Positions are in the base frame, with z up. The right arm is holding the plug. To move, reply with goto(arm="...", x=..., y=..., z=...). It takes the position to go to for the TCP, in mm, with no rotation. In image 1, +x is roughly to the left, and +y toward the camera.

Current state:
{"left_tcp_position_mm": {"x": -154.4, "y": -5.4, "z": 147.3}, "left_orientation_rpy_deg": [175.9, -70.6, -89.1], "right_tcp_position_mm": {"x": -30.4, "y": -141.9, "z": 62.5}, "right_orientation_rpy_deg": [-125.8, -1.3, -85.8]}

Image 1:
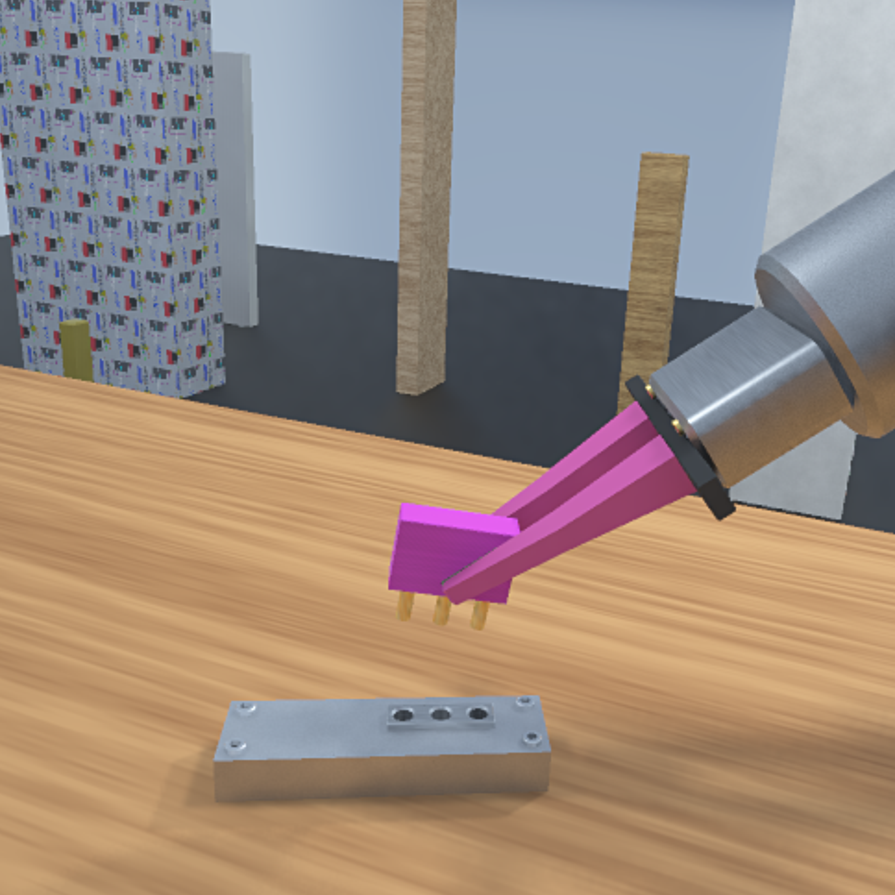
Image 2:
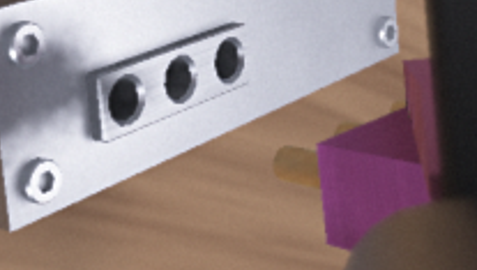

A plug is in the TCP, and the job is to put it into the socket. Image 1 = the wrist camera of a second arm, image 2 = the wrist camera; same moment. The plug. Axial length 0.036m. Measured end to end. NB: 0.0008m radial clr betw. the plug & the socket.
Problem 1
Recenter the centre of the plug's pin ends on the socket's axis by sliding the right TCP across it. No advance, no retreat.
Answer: goto(arm="right", x=-31.8, y=-135.8, z=62.5)
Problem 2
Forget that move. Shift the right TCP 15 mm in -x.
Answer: goto(arm="right", x=-45.4, y=-141.9, z=62.5)
